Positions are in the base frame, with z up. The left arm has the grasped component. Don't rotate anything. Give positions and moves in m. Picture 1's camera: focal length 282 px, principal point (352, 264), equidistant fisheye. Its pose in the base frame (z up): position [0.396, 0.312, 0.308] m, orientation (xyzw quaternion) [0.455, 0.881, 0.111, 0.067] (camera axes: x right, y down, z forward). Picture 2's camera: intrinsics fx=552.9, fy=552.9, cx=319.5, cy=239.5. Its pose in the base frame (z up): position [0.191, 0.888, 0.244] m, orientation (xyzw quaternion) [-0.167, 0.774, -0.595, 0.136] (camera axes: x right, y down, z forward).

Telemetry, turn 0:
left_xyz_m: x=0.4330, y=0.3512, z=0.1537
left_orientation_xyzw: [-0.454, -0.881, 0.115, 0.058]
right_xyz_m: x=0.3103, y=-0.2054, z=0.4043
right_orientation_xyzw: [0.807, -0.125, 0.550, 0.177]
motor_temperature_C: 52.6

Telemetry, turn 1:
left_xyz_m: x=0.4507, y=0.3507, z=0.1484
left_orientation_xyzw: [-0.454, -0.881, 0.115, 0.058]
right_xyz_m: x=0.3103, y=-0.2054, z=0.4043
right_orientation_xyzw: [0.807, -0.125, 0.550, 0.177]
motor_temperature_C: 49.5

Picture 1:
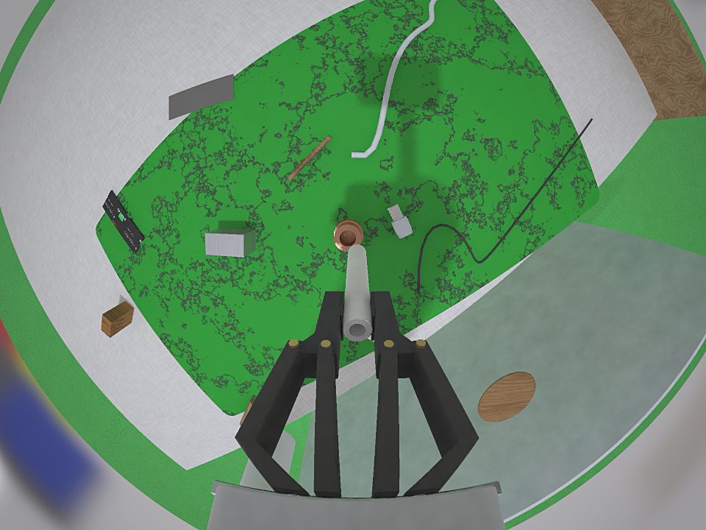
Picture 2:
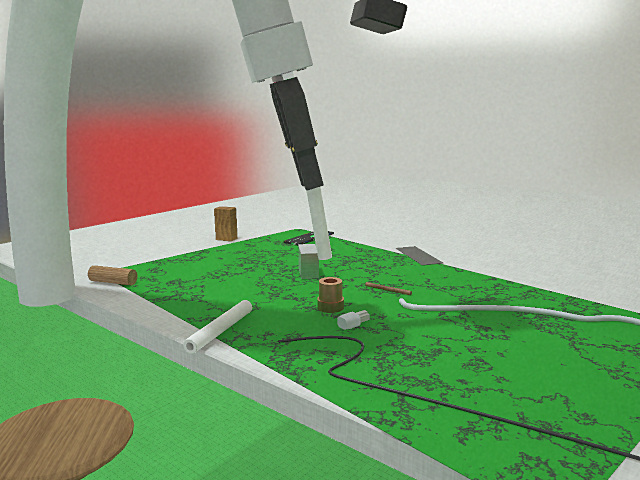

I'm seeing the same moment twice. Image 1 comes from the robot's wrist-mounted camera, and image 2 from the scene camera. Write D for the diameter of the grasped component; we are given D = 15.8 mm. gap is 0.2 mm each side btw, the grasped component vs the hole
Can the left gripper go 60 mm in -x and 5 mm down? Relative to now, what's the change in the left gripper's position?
x=-0.0600, y=0.0000, z=-0.0050

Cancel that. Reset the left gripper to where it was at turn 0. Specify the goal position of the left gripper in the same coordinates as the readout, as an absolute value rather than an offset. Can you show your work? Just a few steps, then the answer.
Now at x=0.4507, y=0.3507, z=0.1484
Move by x=-0.0177, y=0.0005, z=0.0053
x: 0.4507 - 0.0177 = 0.4330
y: 0.3507 + 0.0005 = 0.3512
z: 0.1484 + 0.0053 = 0.1537
=> x=0.4330, y=0.3512, z=0.1537
